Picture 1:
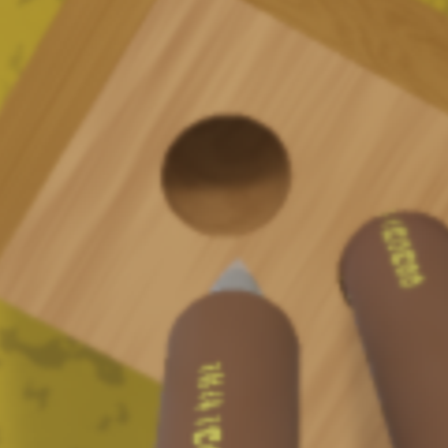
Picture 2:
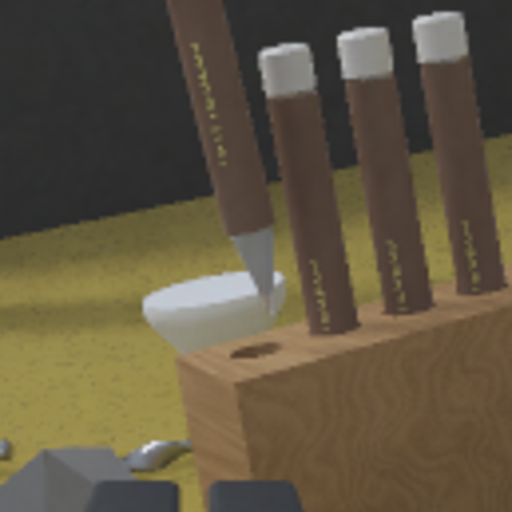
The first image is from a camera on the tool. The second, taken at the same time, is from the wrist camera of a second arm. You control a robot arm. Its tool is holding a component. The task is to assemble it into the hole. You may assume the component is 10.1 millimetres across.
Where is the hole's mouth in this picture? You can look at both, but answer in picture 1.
(226, 176)
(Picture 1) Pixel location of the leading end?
(237, 265)
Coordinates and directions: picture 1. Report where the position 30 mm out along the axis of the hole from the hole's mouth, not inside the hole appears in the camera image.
(255, 311)
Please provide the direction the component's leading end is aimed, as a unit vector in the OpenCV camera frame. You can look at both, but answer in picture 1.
[0.03, -0.31, 0.95]
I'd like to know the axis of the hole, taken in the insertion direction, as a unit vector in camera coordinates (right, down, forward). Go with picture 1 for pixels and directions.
[-0.06, -0.31, 0.95]
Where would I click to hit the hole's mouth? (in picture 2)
(256, 351)
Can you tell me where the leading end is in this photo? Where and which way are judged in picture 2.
(272, 314)
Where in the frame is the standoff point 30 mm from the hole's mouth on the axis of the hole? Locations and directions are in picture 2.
(228, 203)
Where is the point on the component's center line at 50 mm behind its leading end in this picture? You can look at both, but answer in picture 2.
(210, 67)
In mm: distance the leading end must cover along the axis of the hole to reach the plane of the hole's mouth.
7 mm
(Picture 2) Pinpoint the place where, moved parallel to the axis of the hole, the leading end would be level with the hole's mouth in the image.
(278, 350)
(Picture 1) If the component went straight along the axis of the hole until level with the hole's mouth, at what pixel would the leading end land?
(231, 234)
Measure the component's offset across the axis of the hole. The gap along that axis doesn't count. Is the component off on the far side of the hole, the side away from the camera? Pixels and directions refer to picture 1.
Yes
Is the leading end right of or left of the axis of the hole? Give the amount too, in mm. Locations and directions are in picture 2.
Right, 4 mm
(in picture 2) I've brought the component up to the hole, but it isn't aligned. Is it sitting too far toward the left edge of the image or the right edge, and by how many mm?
The right edge, 4 mm
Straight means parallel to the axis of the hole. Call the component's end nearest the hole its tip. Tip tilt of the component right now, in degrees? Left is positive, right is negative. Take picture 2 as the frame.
-3°
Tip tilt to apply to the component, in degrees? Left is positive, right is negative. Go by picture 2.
+3°
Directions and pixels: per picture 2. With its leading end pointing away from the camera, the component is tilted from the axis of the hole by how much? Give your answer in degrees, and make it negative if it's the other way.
4
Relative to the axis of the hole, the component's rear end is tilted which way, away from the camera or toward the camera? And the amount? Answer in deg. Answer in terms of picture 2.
Toward, 4 deg
